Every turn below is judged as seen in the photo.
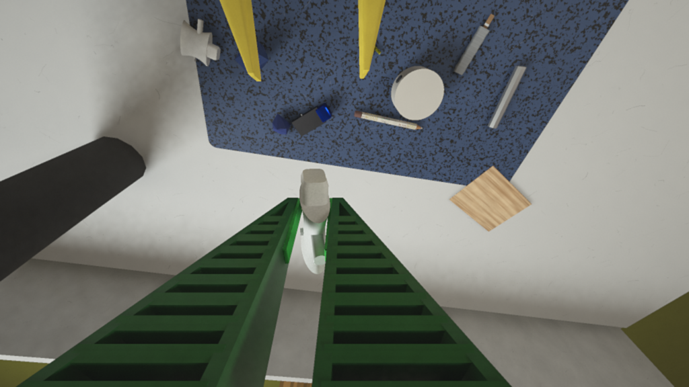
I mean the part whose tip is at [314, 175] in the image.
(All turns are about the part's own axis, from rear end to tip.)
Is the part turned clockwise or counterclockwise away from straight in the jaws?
counterclockwise
